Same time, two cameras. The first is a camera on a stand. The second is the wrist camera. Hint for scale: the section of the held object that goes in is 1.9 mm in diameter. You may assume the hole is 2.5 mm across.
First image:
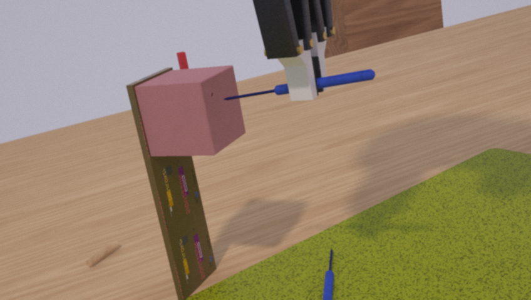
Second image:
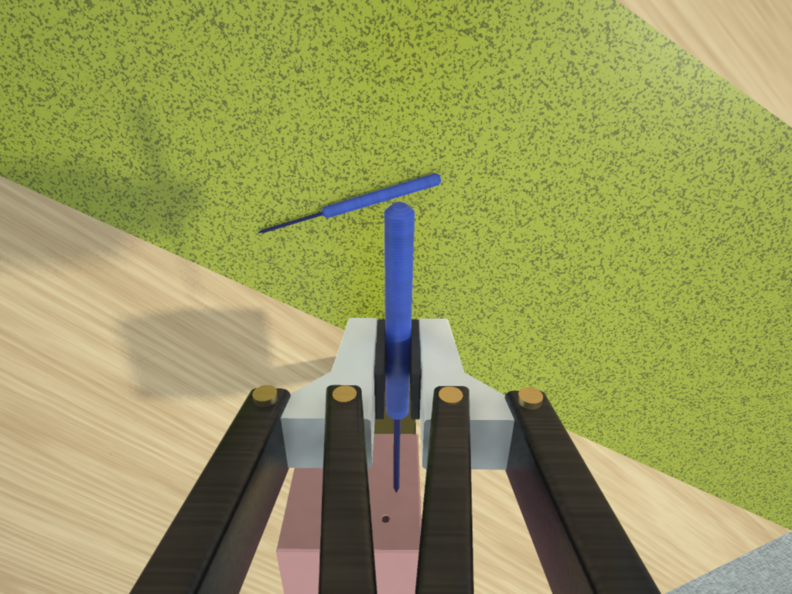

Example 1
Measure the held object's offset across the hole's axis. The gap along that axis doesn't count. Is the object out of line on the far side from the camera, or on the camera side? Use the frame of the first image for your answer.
On the camera side, 2.5 mm.

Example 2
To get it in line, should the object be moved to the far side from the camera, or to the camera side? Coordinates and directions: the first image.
To the far side from the camera, 2.5 mm.

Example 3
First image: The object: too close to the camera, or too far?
Too close

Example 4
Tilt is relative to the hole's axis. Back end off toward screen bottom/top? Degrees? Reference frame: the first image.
Toward screen top, 5.4°

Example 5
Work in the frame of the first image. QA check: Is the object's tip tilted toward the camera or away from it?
The tip is tilted 1.6° away from the camera.

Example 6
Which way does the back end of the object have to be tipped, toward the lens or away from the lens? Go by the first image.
Away from the lens

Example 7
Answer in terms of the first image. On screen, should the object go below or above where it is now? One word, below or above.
above

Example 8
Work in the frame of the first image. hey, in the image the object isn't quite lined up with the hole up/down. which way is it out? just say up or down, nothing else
down
